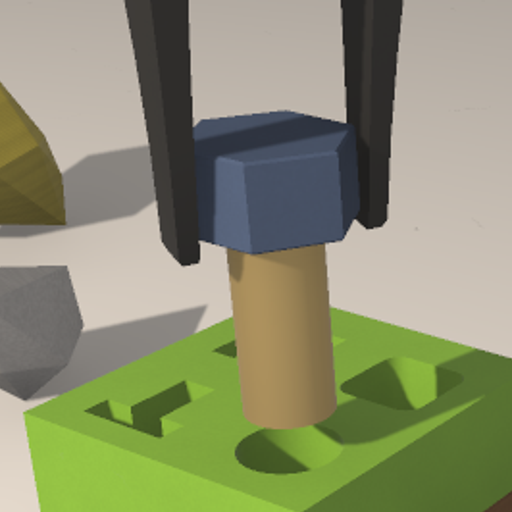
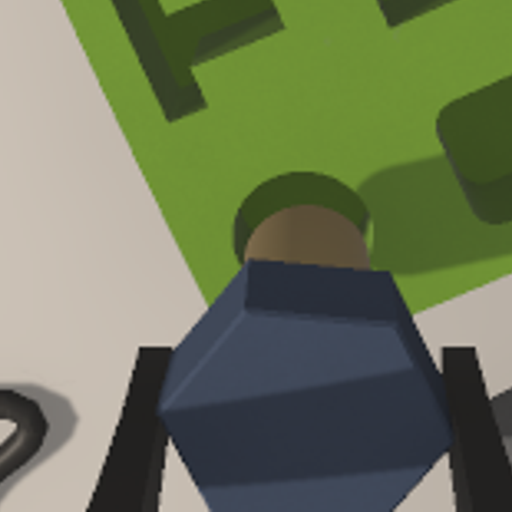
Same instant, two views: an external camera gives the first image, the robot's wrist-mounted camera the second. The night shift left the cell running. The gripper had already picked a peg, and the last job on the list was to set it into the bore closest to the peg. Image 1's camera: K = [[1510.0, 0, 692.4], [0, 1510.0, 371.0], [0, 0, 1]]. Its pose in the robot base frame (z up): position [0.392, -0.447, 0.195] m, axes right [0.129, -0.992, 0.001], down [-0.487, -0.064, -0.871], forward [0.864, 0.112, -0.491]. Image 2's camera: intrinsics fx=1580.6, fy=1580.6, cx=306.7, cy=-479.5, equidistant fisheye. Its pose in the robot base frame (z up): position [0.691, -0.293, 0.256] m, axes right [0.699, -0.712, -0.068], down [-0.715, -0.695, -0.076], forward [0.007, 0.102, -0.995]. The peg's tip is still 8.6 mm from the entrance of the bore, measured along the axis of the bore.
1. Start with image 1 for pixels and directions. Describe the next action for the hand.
It's lined up and straight, so slide it straight in.
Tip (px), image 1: (290, 407)
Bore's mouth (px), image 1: (289, 447)
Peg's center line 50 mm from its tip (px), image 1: (267, 147)
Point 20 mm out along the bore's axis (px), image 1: (281, 351)
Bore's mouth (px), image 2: (302, 236)
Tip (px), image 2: (306, 262)
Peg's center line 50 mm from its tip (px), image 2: (306, 422)
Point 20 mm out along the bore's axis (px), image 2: (302, 287)
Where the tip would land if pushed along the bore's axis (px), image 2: (306, 241)
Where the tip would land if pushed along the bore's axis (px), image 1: (293, 448)
